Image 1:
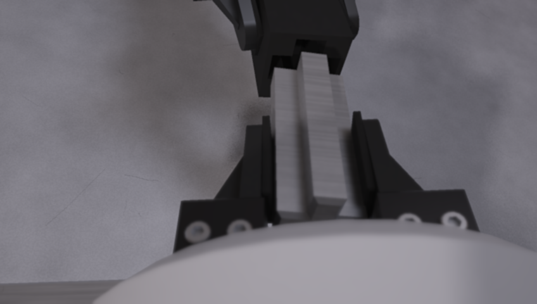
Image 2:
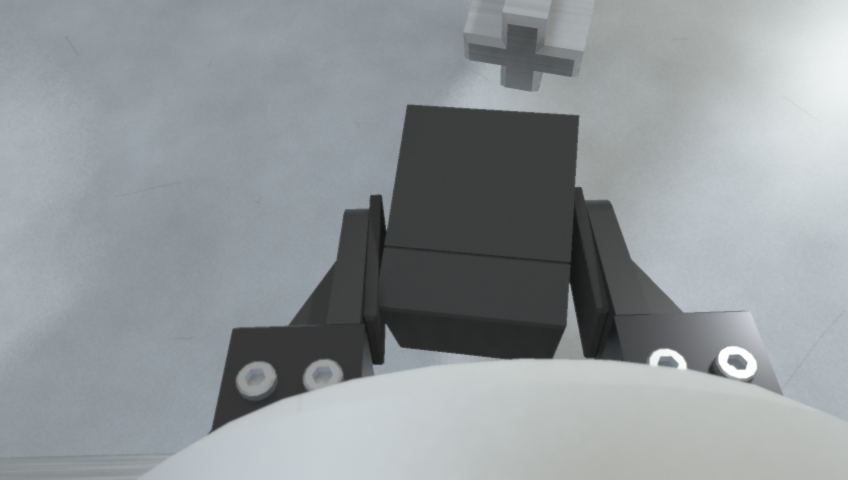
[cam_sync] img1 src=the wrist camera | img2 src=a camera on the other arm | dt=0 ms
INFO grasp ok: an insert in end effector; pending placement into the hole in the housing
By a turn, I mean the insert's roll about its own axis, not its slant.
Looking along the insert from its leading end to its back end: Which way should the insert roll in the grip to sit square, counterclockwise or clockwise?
clockwise
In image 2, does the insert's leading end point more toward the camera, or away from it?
toward
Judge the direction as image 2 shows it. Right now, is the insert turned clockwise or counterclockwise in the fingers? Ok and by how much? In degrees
13° counterclockwise
